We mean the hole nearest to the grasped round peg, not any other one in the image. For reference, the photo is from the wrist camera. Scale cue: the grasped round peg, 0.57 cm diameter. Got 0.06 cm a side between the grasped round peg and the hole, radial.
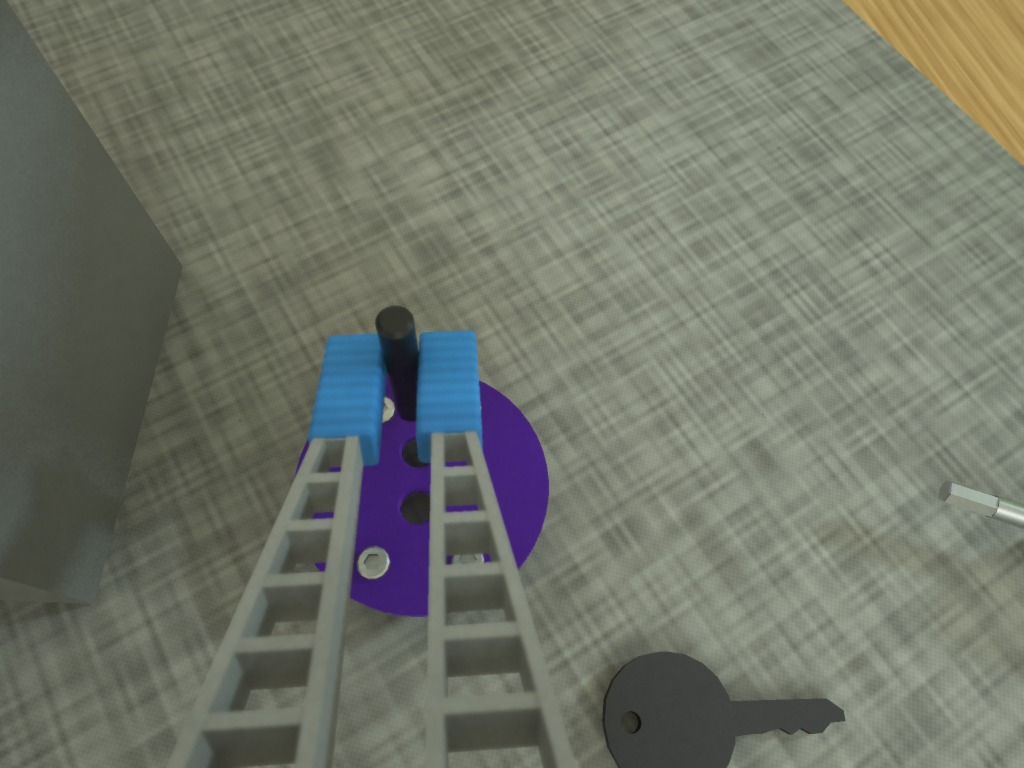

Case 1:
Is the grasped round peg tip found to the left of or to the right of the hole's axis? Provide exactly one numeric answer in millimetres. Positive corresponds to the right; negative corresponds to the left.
0.7

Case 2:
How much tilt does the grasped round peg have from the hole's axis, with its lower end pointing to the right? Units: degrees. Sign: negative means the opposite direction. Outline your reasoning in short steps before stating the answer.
Lower end at (412,409)
30 mm back along its center line: (397,334)
If it were straight, that would be at (395,334)
The difference has a component of 1.2 px to the right
At about 6.61 px/mm, that's 1.2 / 6.61 = 0.2 mm
Its rear end leans asin(0.2 / 30) = 0° that way
=> 0

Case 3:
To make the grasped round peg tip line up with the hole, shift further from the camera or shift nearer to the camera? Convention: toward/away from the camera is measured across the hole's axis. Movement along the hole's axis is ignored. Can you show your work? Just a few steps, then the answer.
Lower end at (412,409), hole at (418,450)
Gap along the axis ≈ 16.2 mm
Pushed straight in, it lands at (418,438)
Its miss has a component of 12.1 px further from the camera
Scale that way ≈ 4.49 px/mm
Offset = 12.1 / 4.49 = 2.7 mm
=> Nearer
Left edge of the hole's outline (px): (401,454)
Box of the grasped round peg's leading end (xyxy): [401, 398, 423, 419]
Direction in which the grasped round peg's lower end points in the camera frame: [-0.05, 0.41, 0.91]
